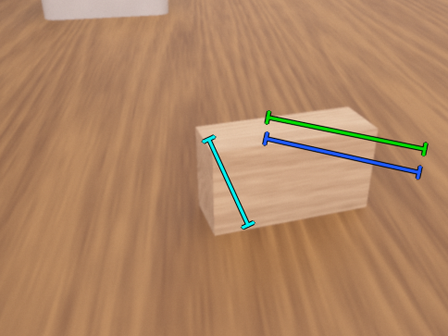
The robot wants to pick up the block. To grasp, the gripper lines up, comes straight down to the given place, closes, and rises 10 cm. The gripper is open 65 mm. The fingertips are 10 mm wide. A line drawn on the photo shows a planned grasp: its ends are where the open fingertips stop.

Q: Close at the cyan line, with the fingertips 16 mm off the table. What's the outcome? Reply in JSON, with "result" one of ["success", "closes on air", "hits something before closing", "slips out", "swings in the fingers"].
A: {"result": "success"}
